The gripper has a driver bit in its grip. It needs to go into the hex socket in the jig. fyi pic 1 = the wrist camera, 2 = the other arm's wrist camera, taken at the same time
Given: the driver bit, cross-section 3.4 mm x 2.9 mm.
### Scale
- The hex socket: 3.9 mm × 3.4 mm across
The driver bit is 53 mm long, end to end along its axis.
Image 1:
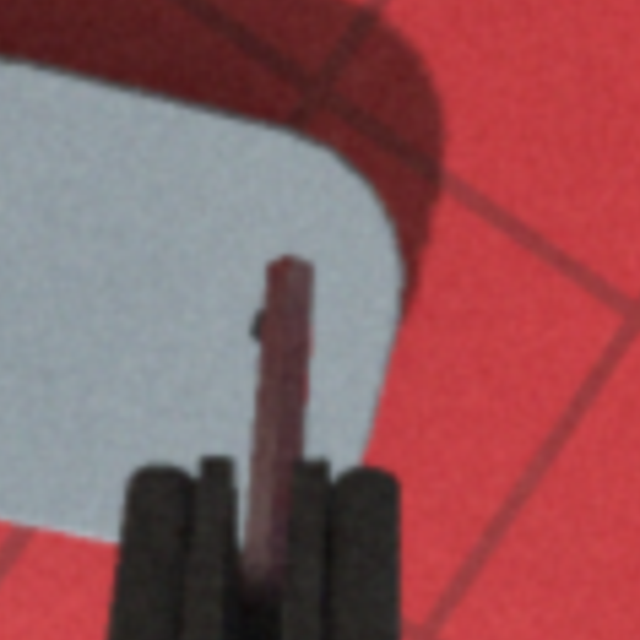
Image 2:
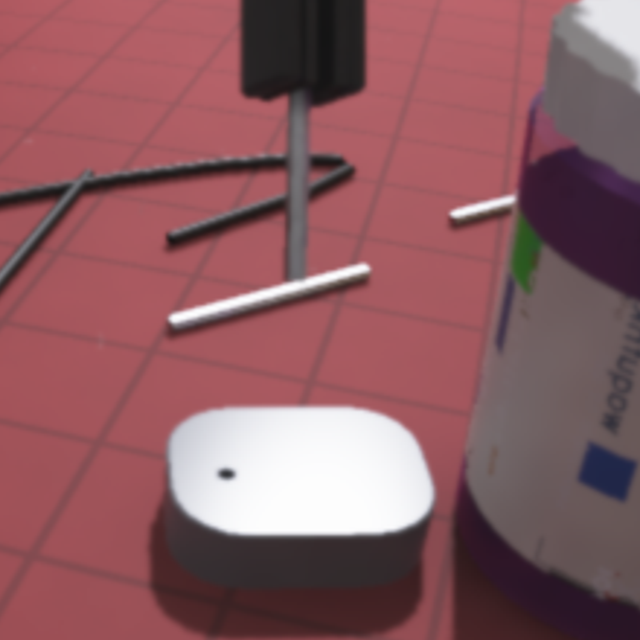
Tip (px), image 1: (290, 273)
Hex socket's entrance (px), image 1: (273, 328)
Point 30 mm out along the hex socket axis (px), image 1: (339, 377)
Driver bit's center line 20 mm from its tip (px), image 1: (276, 482)
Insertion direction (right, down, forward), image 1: [-0.29, -0.18, 0.94]
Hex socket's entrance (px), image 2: (226, 474)
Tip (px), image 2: (294, 283)
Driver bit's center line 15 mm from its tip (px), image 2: (297, 180)
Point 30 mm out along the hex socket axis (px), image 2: (240, 319)
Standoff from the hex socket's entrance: 40 mm
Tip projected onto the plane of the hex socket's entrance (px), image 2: (270, 498)
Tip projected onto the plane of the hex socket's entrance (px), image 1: (209, 226)
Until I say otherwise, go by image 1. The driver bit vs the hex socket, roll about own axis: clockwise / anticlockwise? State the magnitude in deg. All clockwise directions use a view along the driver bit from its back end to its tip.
Unclear from this view: probably between 0.0° and 30.0° anticlockwise. I'd look again from closer, or from another side.
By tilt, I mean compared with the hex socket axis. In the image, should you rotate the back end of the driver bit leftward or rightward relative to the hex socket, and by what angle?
Rightward, 10.8°
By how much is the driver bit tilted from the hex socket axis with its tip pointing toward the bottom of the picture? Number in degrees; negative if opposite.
-30.9
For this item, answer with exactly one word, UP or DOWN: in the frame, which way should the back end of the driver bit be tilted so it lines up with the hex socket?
UP
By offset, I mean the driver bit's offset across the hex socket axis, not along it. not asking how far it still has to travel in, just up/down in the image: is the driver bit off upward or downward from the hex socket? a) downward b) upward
b
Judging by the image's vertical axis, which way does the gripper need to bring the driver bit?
Down
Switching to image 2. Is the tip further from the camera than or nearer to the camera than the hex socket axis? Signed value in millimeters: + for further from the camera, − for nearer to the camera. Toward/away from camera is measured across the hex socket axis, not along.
-5
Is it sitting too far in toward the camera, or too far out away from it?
Too far in toward the camera
